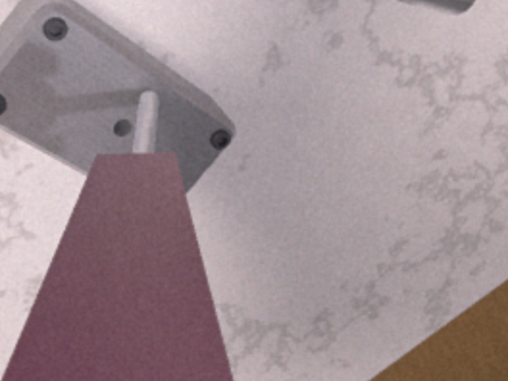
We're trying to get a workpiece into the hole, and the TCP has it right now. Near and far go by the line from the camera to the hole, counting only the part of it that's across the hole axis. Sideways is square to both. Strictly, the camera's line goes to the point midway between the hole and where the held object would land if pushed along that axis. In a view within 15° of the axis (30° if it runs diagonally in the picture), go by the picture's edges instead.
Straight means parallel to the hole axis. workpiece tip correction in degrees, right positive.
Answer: -19
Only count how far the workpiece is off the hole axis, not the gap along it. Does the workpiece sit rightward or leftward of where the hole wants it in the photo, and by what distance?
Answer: Rightward, 9.3 mm
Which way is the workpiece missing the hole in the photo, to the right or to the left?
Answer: It's missing it to the right.
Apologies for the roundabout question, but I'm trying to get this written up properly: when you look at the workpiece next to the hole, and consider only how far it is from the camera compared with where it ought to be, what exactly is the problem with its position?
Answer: It's too close to the camera
